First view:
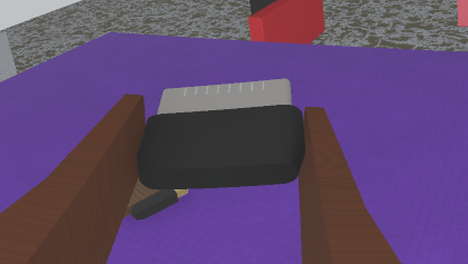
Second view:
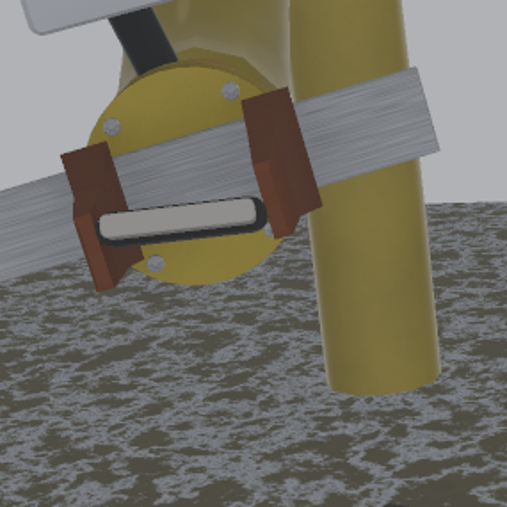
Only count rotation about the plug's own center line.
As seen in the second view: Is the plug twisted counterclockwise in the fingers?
No
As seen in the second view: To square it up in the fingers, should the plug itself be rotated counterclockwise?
Yes
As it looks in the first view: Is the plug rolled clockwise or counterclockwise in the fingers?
Counterclockwise
